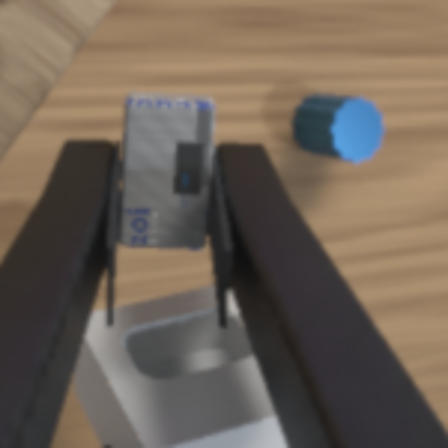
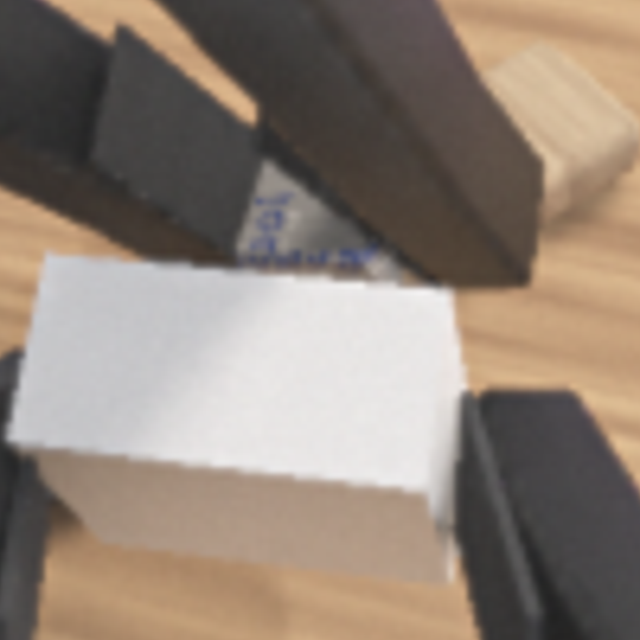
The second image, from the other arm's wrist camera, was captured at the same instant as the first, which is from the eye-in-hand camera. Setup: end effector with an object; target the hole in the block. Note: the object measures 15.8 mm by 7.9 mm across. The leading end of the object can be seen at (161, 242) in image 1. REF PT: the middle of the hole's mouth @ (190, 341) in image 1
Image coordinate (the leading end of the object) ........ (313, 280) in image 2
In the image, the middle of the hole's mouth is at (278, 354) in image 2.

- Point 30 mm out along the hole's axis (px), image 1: (196, 185)
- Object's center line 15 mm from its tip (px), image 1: (166, 161)
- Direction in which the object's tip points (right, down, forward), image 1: [-0.05, 0.99, 0.14]
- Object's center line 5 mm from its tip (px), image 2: (326, 236)
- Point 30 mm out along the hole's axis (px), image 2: (324, 55)
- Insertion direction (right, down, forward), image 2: [-0.16, 0.92, -0.36]
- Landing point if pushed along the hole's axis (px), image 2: (296, 397)
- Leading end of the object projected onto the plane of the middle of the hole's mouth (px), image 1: (160, 299)
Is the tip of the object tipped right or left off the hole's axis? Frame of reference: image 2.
Left
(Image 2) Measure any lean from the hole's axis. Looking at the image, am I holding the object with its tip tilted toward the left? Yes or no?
Yes
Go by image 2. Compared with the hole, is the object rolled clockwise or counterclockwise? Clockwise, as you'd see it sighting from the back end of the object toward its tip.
Clockwise
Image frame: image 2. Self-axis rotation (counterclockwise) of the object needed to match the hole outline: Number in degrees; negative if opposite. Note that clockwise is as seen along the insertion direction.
22
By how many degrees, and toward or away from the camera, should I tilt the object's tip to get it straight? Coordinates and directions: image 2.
7 degrees, away from the camera.
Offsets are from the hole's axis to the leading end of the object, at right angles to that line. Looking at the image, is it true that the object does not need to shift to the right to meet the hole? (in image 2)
Yes
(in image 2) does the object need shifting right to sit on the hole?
no
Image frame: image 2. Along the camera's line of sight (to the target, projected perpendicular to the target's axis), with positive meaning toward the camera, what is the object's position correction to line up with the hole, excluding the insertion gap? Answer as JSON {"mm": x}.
{"mm": 13}
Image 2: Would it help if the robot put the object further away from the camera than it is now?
No
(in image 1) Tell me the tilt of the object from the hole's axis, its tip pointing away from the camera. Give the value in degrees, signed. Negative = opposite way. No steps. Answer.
-10
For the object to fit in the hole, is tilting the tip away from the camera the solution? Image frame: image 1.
Yes
